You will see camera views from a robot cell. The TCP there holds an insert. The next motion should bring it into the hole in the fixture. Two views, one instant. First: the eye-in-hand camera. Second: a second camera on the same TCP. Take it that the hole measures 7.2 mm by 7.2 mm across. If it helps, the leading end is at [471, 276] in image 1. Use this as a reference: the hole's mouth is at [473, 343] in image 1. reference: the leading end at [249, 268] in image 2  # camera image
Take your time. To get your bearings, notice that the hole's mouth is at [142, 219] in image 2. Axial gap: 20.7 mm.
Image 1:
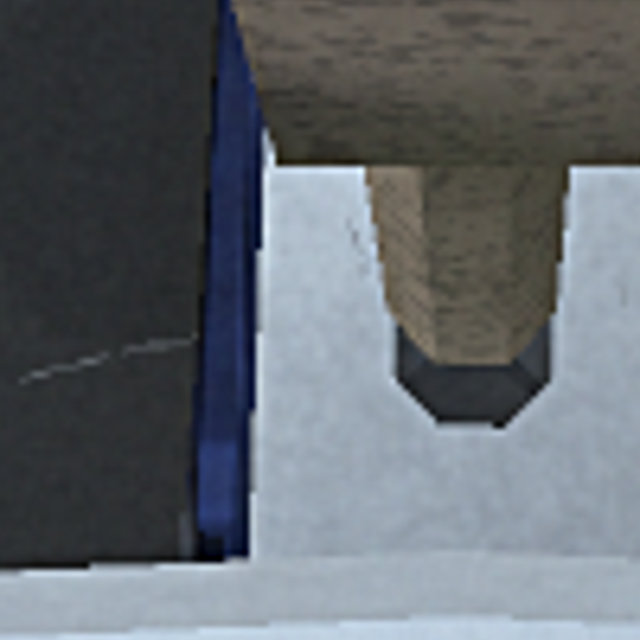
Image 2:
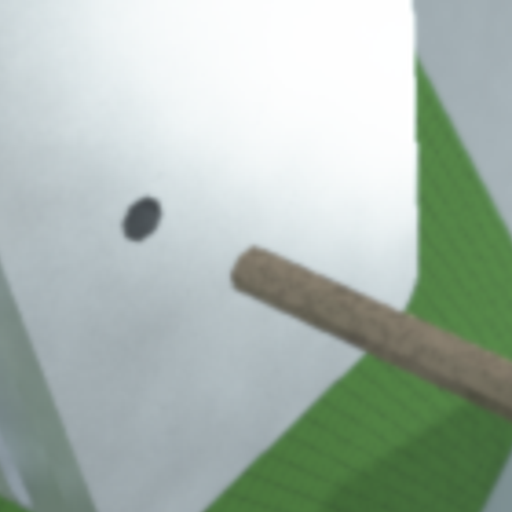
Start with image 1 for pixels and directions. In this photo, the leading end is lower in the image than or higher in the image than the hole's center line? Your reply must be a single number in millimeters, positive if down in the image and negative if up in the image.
0.6

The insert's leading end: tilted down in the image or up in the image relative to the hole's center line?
Up

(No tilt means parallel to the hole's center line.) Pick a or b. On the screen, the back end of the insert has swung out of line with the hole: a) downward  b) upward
a
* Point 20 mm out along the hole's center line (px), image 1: [474, 264]
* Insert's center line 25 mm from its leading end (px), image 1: [468, 176]
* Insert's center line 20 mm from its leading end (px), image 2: [359, 320]
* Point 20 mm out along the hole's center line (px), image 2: [248, 265]
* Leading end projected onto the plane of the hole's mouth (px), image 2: [139, 220]
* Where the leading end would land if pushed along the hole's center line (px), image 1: [470, 357]

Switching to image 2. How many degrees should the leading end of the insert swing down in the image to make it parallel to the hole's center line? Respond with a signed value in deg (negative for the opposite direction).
1
